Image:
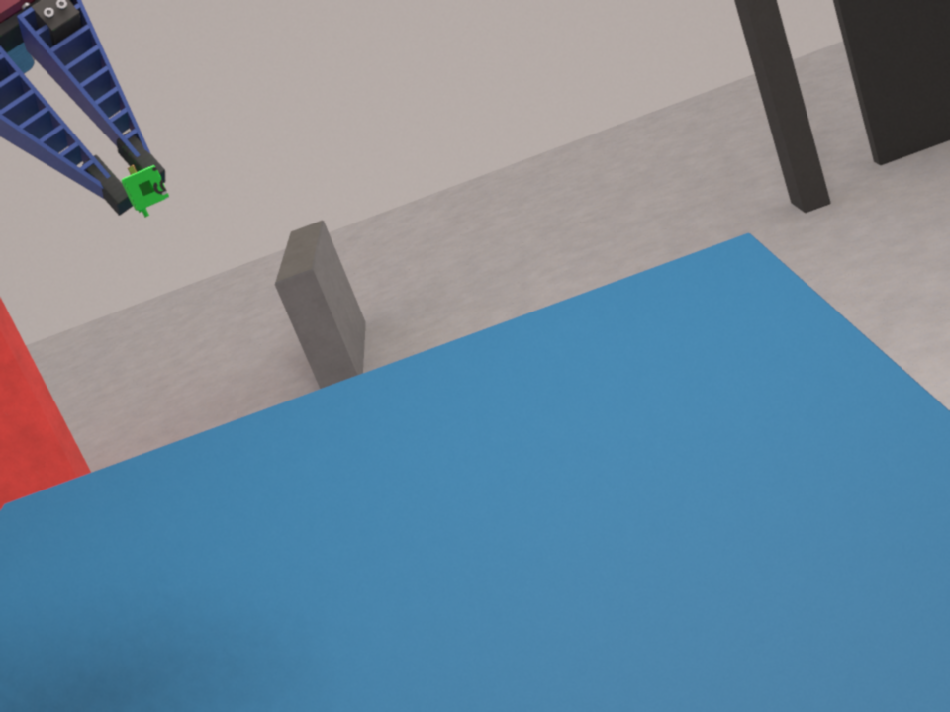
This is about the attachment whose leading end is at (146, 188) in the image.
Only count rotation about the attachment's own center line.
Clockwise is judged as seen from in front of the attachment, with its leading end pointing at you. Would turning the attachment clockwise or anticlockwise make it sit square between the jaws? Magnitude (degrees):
anticlockwise, 12°
